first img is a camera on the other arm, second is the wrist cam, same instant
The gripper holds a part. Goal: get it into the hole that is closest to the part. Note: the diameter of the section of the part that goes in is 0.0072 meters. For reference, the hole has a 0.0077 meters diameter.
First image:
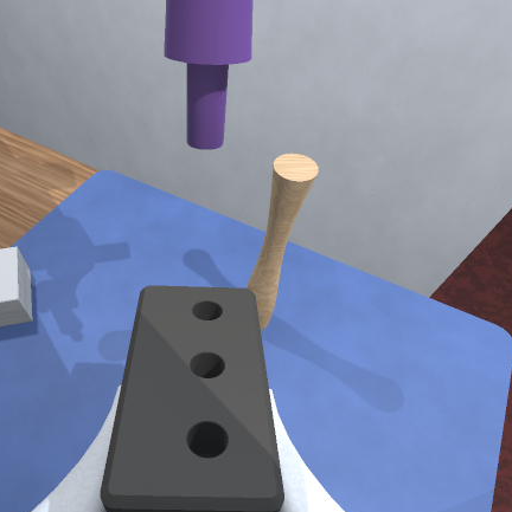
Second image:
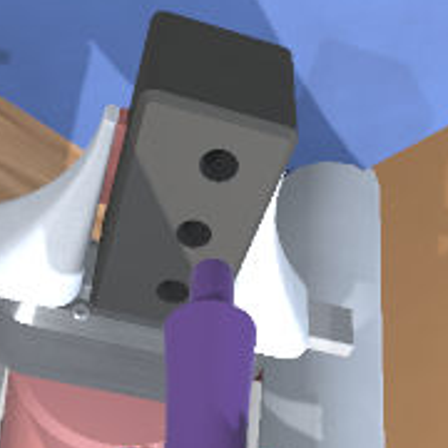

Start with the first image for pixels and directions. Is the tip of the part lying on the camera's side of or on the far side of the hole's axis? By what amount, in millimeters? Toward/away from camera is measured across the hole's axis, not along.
Far side, 5.6 mm
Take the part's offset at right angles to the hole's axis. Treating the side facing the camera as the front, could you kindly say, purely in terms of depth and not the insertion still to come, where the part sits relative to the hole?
Behind it
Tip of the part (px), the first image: (204, 143)
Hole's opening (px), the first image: (207, 310)
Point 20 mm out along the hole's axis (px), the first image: (211, 240)
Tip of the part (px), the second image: (212, 273)
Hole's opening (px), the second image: (218, 166)
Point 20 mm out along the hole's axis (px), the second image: (216, 231)
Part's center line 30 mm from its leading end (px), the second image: (207, 420)
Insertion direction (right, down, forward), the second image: [0.03, -0.79, 0.61]
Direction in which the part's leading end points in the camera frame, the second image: [0.03, -0.79, 0.61]
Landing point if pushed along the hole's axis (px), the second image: (217, 140)
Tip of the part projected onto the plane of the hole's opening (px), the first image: (200, 296)
